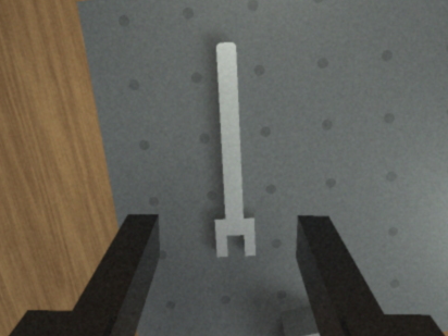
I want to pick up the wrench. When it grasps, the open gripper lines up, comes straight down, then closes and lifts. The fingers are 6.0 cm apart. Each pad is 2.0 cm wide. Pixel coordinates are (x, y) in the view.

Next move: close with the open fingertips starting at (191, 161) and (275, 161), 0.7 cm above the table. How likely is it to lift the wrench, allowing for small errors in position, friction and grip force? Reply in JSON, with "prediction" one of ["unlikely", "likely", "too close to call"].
{"prediction": "too close to call"}
